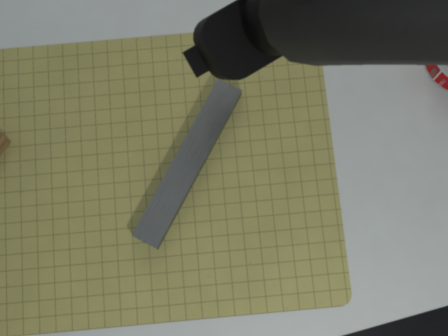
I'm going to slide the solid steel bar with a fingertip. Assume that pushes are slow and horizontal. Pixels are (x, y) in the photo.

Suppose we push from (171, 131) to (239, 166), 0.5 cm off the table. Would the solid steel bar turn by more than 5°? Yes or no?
Yes
